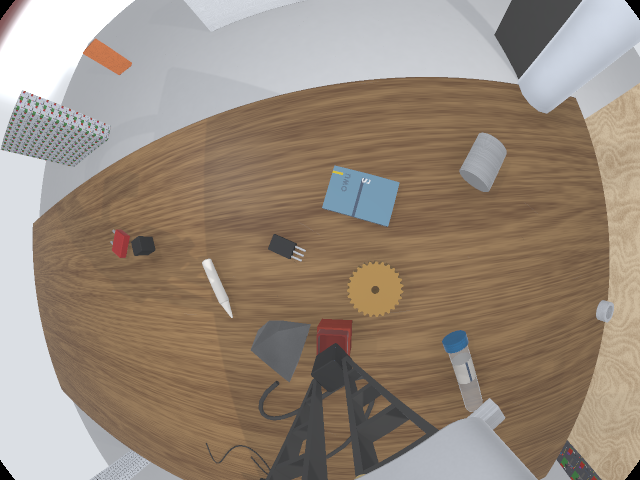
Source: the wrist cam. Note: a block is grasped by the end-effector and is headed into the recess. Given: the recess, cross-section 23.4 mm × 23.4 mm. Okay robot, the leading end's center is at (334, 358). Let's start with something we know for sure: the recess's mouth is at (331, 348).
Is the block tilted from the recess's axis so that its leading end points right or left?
Left

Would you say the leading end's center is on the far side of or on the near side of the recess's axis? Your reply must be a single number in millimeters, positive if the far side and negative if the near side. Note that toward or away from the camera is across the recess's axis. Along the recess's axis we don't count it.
-3.4

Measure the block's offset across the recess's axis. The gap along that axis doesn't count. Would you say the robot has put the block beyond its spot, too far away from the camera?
No

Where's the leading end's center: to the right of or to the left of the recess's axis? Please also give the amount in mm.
4.6 mm right

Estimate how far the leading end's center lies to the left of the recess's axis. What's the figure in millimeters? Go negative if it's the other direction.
-4.6

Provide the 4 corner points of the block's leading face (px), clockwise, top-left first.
(316, 356), (336, 342), (352, 360), (332, 372)

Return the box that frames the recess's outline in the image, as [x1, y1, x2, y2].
[318, 334, 345, 360]

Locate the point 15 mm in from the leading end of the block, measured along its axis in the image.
(332, 368)

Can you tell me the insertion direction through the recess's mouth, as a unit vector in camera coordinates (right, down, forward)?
[0.19, 0.02, 0.98]

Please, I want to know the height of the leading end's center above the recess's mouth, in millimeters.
23.2

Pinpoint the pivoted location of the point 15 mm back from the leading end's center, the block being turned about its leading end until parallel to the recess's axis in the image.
(331, 367)
